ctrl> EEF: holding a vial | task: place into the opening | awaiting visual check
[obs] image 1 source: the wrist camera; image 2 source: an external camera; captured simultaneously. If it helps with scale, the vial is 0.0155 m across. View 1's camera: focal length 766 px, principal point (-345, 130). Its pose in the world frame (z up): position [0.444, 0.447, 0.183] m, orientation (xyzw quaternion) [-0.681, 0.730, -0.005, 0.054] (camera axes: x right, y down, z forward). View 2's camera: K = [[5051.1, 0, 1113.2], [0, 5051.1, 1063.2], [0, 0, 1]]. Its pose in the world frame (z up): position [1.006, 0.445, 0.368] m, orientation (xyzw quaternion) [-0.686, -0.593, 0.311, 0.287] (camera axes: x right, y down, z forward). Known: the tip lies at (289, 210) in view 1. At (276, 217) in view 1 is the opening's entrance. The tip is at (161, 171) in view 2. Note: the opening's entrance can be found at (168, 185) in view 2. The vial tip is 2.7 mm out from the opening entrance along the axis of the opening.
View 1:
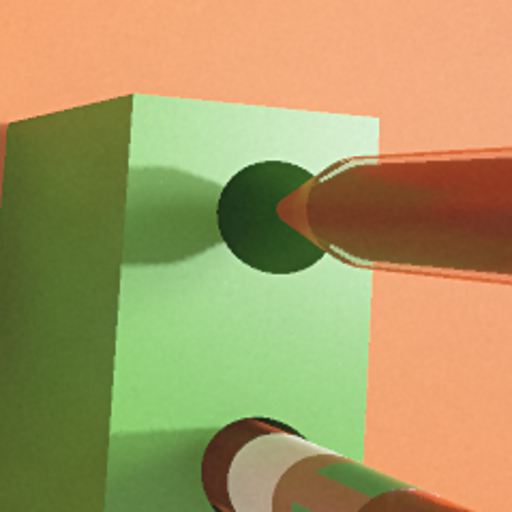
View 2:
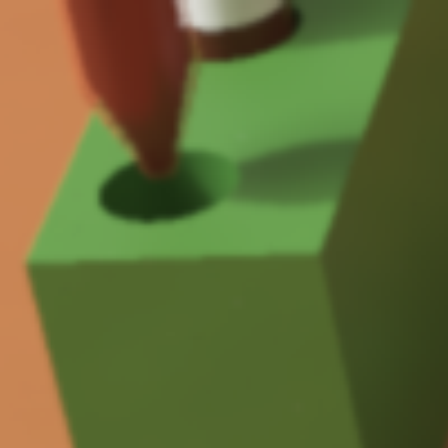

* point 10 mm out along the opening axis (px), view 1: (326, 219)
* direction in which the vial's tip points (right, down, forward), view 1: [0.07, 0.08, 0.99]
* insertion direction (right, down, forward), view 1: [0.07, 0.08, 0.99]
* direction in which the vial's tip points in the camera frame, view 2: [0.09, 0.76, 0.64]
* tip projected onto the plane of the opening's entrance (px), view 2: (166, 190)
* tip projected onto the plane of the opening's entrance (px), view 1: (277, 209)

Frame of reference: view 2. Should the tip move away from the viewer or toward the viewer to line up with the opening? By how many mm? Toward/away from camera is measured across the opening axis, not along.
away, 1.1 mm

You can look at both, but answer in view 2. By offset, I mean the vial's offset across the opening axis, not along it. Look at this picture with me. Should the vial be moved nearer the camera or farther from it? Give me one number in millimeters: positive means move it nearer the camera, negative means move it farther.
-1.1 mm
